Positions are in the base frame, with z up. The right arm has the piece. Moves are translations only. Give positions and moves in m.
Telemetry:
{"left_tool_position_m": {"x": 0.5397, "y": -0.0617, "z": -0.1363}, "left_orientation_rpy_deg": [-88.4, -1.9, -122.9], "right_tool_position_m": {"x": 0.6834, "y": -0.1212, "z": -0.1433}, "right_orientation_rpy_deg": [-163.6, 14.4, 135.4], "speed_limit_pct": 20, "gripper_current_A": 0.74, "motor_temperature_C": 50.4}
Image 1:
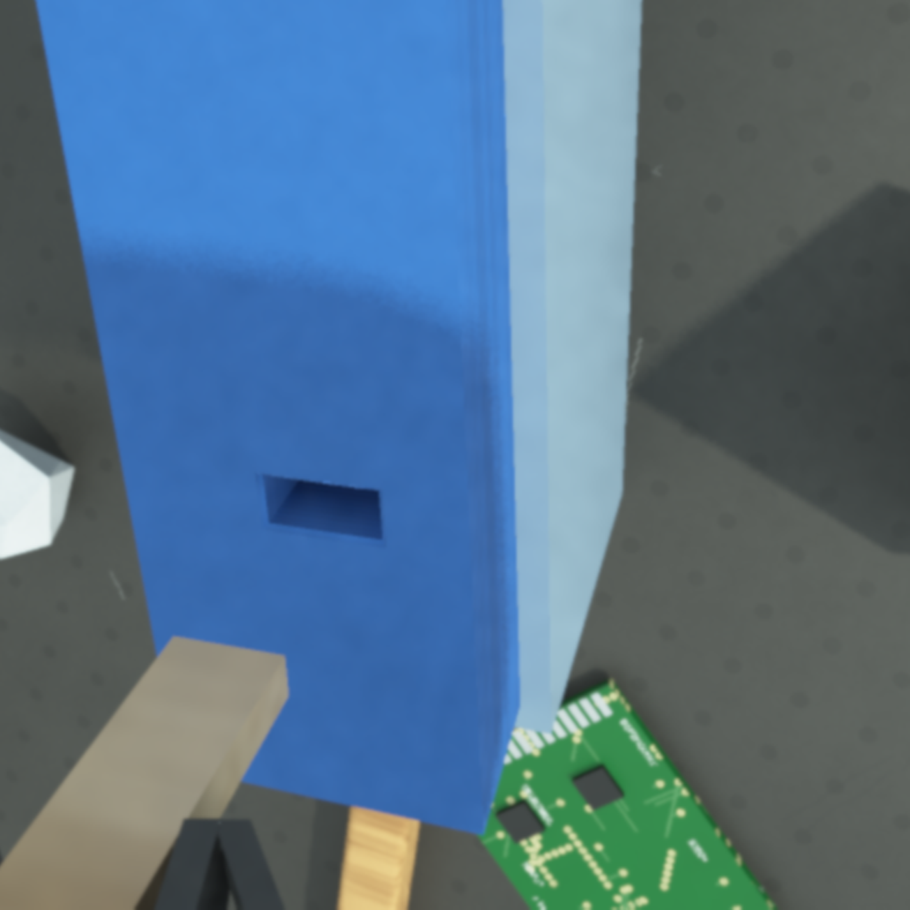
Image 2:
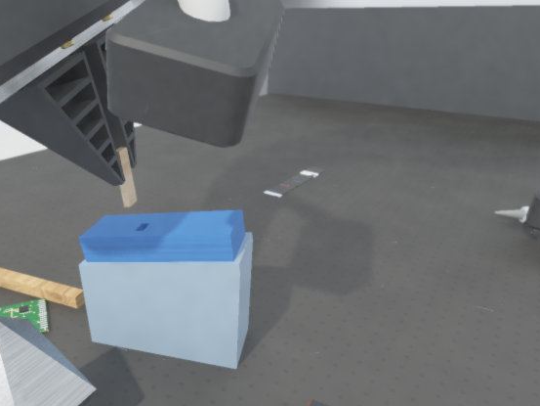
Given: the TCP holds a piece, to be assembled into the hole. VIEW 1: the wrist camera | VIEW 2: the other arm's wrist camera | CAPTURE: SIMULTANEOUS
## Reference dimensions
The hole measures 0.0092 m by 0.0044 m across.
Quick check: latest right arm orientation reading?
[-163.6, 14.4, 135.4]
